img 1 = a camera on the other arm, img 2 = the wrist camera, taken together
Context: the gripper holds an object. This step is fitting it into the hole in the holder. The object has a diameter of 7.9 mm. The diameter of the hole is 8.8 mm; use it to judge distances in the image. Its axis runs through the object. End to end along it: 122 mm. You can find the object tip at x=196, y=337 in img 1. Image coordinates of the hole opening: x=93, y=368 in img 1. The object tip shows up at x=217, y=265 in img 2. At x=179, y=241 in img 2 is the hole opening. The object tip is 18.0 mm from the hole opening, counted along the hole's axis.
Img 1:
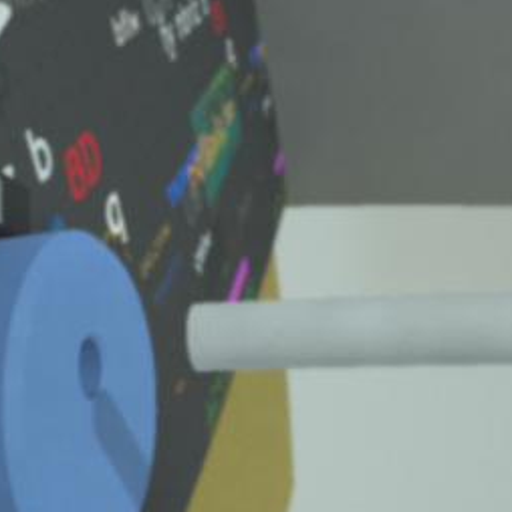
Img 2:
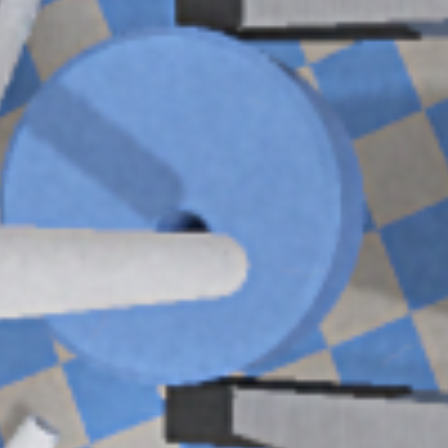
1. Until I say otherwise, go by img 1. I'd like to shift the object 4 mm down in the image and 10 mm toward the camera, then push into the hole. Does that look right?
No. That move goes the wrong way. Shift the object 4 mm down in the image and 10 mm away from the camera. Then push it straight in.
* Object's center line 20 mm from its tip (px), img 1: x=364, y=331
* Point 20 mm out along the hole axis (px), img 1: x=233, y=364
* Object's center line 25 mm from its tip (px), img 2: x=162, y=267
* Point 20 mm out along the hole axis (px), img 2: x=137, y=241
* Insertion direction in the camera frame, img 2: [0.47, 0.02, 0.88]
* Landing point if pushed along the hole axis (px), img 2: x=249, y=264
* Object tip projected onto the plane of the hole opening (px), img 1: x=61, y=343
